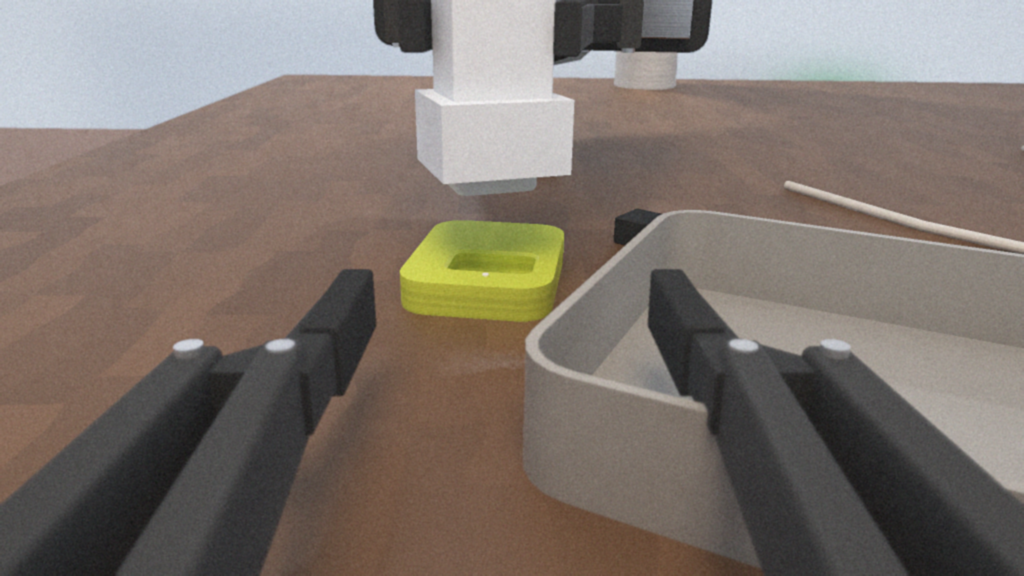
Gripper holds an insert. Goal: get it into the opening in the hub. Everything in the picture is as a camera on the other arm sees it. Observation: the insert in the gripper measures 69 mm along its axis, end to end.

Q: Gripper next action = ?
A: Turn the insert 27° clockwise, as seen from its tail end. Then guide it straight in.
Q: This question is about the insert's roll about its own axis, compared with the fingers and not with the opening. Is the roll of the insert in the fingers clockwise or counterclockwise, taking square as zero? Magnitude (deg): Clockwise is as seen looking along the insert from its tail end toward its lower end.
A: 27° counterclockwise
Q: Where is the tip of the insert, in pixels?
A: x=491, y=187
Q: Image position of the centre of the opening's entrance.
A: x=492, y=260
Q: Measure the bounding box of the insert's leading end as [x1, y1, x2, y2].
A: [447, 178, 536, 196]
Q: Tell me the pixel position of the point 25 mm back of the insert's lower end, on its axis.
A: x=491, y=105
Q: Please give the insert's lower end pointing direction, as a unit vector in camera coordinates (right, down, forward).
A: [-0.01, 0.92, 0.38]
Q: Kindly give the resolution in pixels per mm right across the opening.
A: 3.1
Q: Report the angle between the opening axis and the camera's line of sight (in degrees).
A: 70
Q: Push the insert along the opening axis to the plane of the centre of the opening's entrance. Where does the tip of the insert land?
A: x=491, y=261
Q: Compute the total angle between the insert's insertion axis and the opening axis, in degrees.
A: 0
